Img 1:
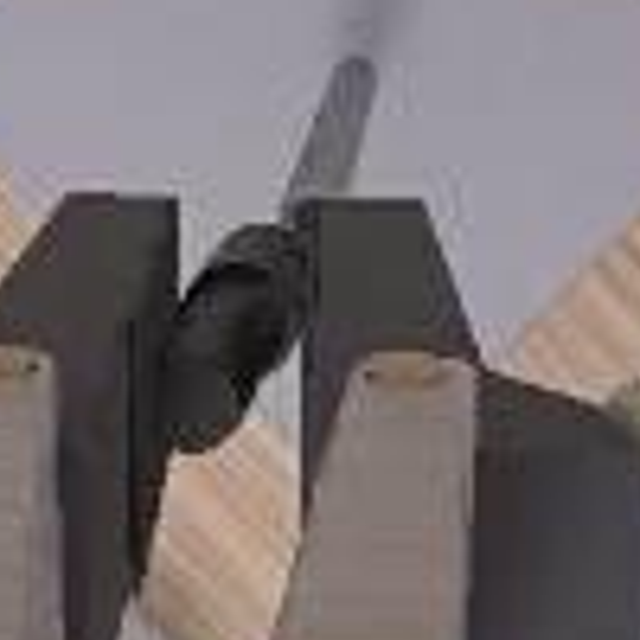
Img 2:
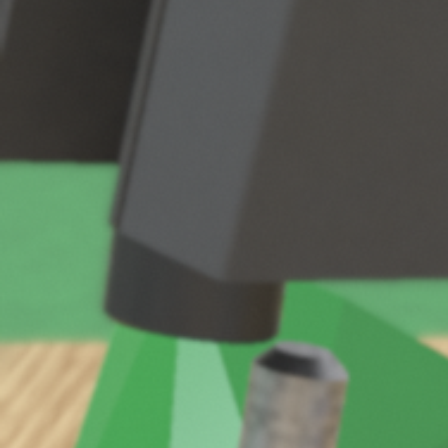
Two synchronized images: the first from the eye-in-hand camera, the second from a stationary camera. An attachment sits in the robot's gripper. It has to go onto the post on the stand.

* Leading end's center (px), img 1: [264, 278]
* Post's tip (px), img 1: [309, 217]
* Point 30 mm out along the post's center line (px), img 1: [274, 325]
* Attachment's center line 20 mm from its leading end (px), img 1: [223, 348]
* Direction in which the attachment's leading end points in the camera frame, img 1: [0.12, -0.27, 0.95]
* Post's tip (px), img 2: [303, 349]
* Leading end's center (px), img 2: [190, 326]
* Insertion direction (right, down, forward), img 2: [-0.20, 0.95, 0.23]
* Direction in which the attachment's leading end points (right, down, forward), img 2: [-0.17, 0.97, 0.19]
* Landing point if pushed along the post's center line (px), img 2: [188, 333]
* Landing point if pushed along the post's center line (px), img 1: [265, 276]
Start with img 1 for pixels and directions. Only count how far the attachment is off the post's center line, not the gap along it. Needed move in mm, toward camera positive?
5.9 mm
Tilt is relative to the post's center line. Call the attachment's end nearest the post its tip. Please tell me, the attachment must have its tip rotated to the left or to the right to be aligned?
To the left.
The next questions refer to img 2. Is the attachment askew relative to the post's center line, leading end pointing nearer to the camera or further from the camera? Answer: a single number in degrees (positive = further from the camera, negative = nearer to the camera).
-3
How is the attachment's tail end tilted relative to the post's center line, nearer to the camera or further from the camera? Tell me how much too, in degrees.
3° further
